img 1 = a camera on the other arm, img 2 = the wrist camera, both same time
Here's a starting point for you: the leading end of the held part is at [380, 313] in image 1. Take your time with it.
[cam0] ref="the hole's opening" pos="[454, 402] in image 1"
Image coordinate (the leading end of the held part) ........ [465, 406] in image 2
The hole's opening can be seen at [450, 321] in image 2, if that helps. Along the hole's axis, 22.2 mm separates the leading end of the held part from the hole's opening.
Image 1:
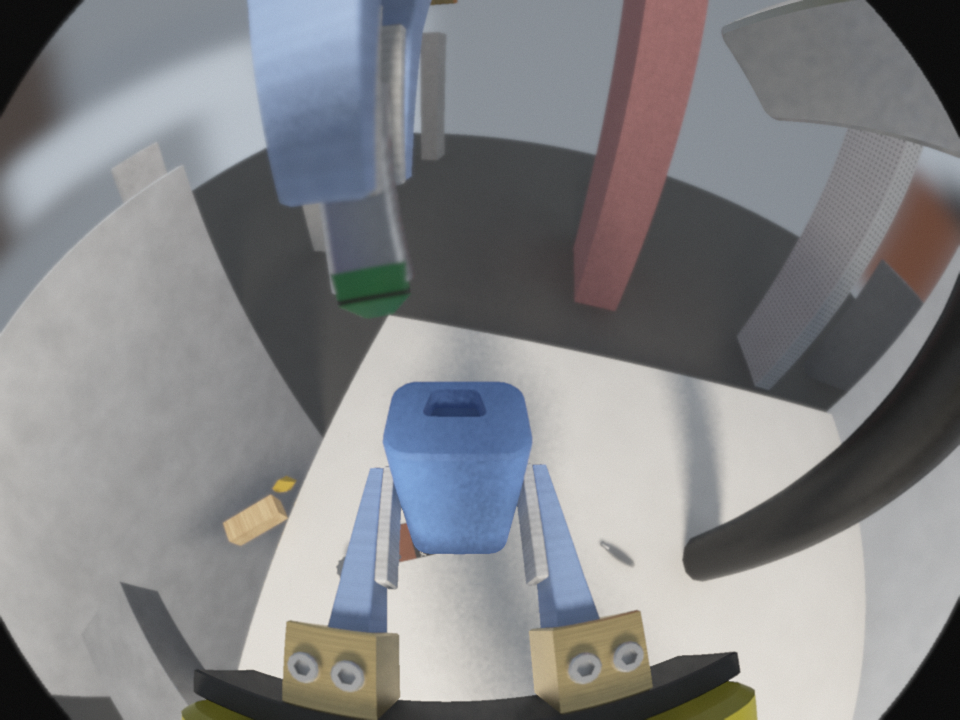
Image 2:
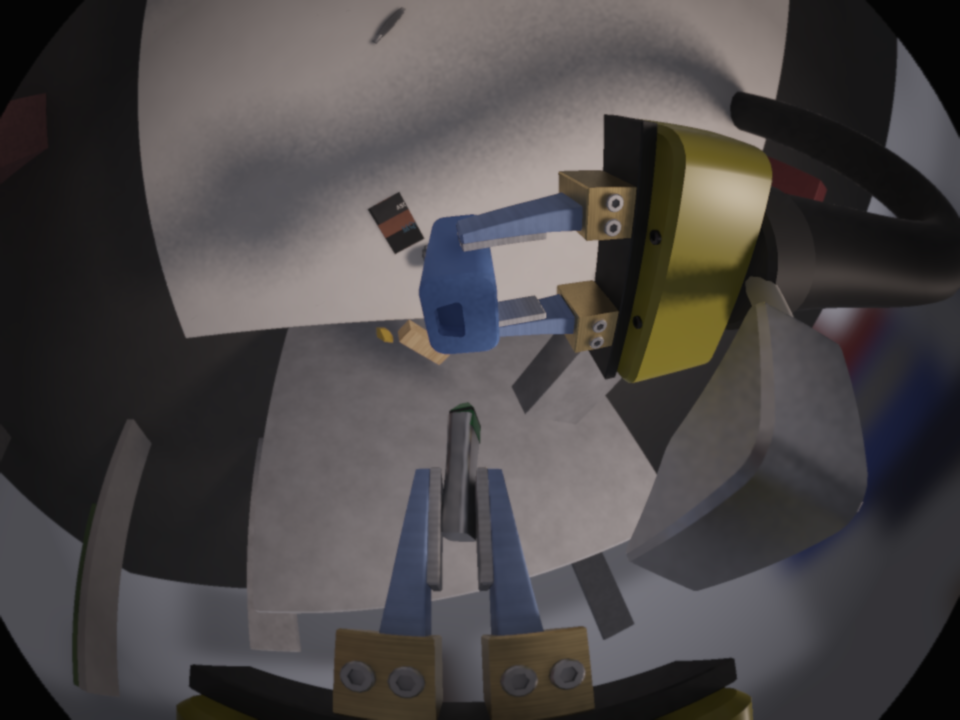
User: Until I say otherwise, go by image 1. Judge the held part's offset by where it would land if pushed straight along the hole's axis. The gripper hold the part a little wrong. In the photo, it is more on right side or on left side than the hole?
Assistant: Left side
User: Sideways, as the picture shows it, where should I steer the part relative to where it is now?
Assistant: Further right
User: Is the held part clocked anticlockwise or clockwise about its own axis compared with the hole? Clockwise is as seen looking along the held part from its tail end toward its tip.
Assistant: Anticlockwise
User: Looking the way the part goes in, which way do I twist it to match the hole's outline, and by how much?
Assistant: Clockwise, 6°
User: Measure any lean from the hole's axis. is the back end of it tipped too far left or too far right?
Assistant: left
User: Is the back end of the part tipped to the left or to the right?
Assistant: left
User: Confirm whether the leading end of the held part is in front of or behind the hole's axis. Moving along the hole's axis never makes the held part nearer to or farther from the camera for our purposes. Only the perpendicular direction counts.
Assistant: In front
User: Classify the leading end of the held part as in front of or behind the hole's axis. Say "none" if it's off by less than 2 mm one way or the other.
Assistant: none
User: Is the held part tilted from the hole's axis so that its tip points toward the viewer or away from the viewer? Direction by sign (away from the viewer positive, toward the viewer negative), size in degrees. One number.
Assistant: -6
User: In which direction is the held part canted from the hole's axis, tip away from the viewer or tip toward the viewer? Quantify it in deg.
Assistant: 6° toward
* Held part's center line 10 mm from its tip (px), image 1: [367, 252]
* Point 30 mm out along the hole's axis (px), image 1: [453, 258]
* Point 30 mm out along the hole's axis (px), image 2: [447, 403]
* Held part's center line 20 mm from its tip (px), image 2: [461, 478]
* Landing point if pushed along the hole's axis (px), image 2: [464, 350]
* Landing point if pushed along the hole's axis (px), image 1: [396, 412]
